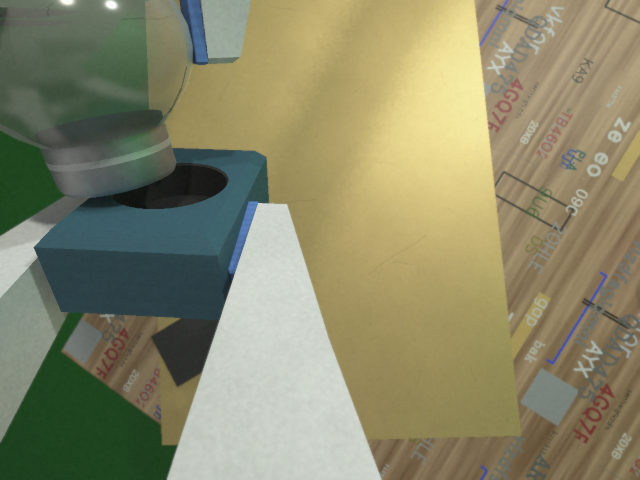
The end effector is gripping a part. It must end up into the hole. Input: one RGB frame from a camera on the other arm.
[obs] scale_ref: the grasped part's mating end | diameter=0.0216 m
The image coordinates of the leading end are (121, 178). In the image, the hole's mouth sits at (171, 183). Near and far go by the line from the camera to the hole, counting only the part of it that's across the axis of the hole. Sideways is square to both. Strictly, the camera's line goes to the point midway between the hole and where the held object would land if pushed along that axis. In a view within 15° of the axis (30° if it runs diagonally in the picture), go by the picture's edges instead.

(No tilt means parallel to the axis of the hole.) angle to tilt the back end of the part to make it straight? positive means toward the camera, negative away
+7°
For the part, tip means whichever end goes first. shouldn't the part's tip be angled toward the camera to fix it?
no
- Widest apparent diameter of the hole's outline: 114 px
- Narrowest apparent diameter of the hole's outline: 43 px
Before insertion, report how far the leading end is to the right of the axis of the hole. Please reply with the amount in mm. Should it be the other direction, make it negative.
-8.7
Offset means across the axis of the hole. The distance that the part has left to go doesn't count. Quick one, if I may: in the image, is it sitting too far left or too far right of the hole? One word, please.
left
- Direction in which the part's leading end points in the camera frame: [0.12, 0.88, 0.46]
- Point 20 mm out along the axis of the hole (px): (150, 77)
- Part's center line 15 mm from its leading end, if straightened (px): (100, 98)
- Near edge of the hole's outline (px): (179, 206)
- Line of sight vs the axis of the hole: 67°
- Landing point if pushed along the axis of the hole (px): (123, 186)
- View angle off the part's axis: 77°
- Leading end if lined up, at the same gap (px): (169, 175)
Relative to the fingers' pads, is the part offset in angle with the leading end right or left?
Right
